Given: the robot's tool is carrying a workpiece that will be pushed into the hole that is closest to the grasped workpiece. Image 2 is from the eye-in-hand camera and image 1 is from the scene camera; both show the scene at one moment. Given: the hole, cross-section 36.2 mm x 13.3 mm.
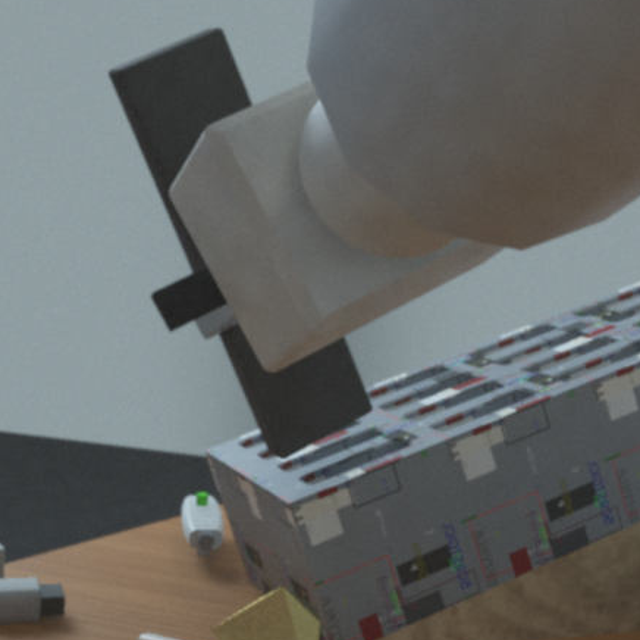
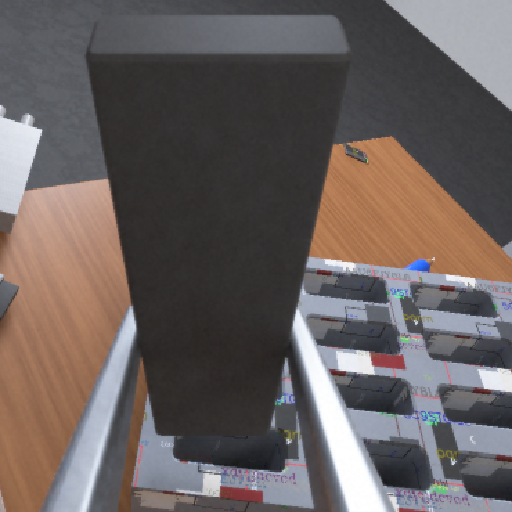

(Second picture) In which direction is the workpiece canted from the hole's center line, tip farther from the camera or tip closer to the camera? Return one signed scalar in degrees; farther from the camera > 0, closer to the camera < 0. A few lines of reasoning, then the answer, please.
Tip at (212, 416)
50 mm back along its center line: (213, 334)
If it were straight, that would be at (234, 322)
The difference has a component of 16.5 px closer to the camera
At about 3.42 px/mm, that's 16.5 / 3.42 = 4.8 mm
Its back end leans asin(4.8 / 50) = 6° that way, so its tip points farther from the camera
Final answer: 6
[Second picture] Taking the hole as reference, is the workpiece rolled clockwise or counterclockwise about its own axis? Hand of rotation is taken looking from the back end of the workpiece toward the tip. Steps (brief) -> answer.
Across its tip, its midline runs from (158, 416) to (266, 416)
Matched to the hole, that would run from (159, 412) to (266, 420)
So it's rolled about 5° counterclockwise
Final answer: counterclockwise
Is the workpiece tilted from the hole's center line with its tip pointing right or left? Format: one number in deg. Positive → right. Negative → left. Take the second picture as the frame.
5
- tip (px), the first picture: (322, 432)
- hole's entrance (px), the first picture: (356, 460)
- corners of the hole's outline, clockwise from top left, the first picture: (298, 477), (398, 437), (413, 443), (311, 485)
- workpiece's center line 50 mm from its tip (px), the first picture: (264, 292)
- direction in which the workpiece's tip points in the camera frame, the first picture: [0.32, 0.89, 0.33]
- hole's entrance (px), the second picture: (230, 444)
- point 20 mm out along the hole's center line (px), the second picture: (239, 415)
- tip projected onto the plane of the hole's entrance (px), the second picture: (208, 434)
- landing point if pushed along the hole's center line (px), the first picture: (333, 467)
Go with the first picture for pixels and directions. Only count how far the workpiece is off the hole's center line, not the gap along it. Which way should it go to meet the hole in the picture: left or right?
Right
